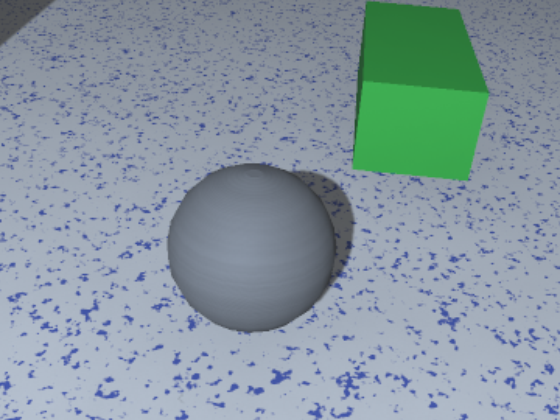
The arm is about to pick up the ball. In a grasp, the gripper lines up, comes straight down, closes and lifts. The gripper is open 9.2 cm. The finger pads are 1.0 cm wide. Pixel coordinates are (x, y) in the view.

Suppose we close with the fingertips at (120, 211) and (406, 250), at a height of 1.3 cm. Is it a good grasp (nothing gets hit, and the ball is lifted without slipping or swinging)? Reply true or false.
false
